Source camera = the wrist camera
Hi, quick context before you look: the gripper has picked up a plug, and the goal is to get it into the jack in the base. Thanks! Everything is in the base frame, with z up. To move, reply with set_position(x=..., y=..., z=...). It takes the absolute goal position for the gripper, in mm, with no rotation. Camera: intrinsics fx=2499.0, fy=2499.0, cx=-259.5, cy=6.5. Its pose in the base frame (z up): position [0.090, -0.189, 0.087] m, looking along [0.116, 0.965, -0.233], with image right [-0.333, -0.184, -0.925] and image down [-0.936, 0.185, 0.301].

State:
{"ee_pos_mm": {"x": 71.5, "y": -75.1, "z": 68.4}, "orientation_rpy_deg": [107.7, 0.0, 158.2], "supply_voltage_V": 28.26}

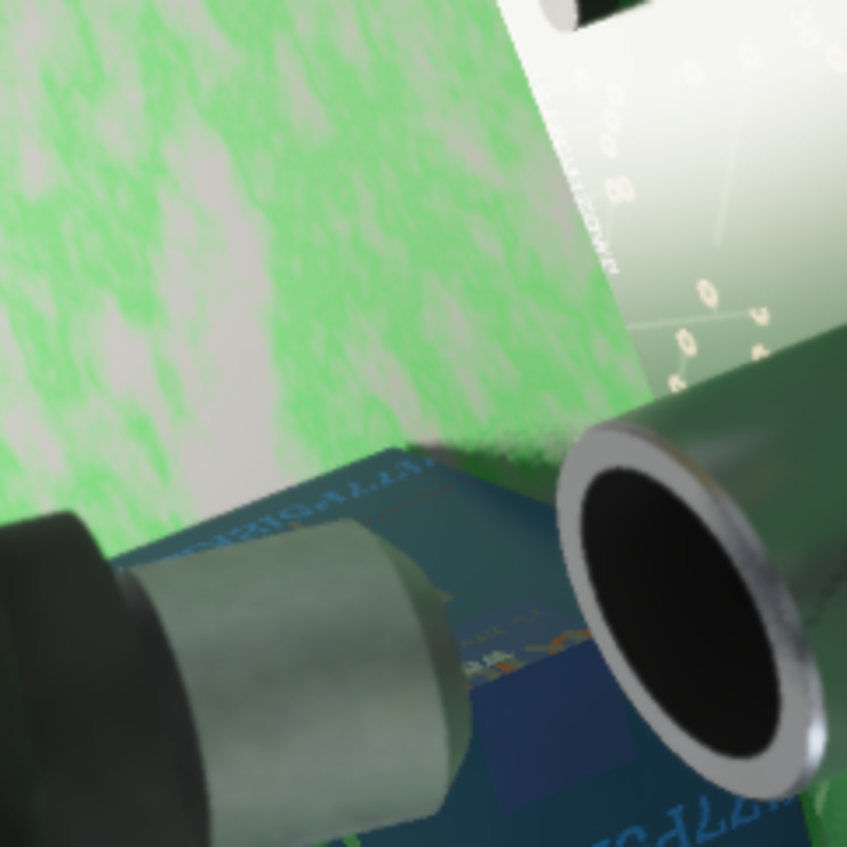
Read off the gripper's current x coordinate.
71.5 mm

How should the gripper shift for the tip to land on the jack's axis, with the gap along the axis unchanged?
set_position(x=70.1, y=-79.0, z=68.4)
